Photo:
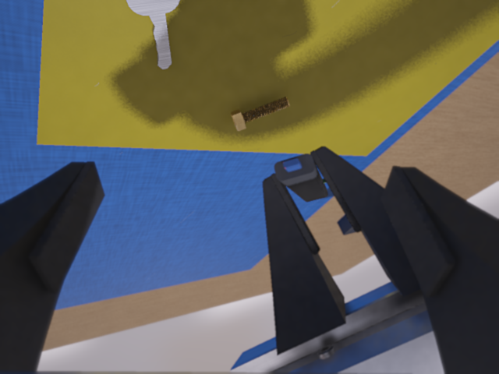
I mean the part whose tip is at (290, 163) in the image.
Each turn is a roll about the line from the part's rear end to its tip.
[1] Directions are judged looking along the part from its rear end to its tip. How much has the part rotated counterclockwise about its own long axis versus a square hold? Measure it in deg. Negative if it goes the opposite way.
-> +14
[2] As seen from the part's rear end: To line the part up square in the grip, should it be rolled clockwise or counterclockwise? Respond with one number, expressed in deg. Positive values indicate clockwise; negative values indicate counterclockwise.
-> +14
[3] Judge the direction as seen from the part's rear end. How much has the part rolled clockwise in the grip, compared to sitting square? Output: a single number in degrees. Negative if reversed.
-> -14
